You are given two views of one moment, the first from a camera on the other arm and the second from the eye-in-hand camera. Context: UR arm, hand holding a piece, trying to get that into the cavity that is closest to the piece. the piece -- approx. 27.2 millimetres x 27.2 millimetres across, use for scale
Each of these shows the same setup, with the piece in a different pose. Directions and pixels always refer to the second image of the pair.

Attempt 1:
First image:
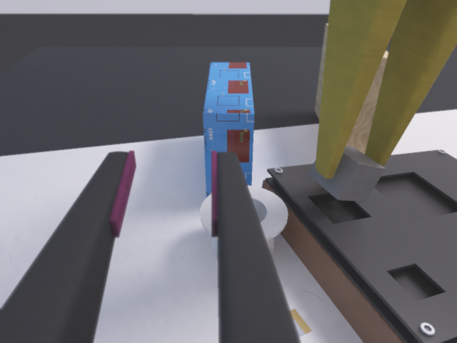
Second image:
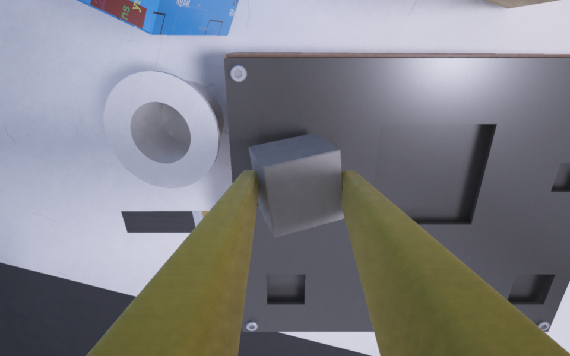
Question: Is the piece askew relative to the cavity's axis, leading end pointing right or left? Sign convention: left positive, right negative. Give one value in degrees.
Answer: 17.0

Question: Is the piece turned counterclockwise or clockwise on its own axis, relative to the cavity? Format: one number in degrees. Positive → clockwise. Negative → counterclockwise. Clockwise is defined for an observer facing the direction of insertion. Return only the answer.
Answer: -7.0

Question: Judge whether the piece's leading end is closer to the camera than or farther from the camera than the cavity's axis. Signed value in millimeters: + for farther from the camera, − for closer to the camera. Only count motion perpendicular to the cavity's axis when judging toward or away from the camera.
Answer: -6.5

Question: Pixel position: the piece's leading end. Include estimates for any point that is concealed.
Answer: (286, 171)

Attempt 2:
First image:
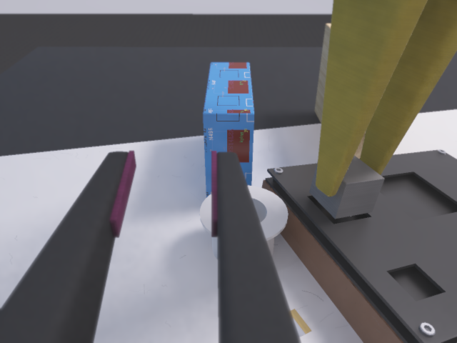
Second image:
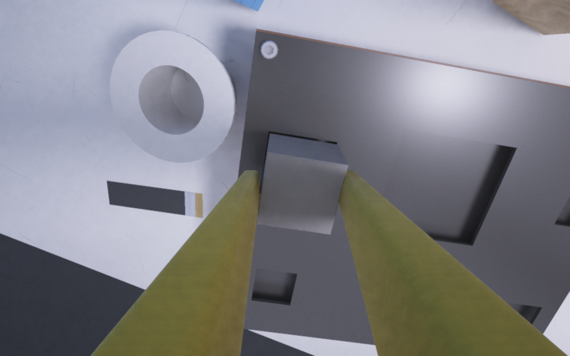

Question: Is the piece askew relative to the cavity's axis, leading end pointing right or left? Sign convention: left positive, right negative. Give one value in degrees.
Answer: 0.0

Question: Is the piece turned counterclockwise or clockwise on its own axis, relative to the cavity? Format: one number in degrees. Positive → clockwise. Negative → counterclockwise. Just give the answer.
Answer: 0.0

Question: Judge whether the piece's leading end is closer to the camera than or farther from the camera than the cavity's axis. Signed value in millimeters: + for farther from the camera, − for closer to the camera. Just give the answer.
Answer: -0.3

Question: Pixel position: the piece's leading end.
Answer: (297, 170)
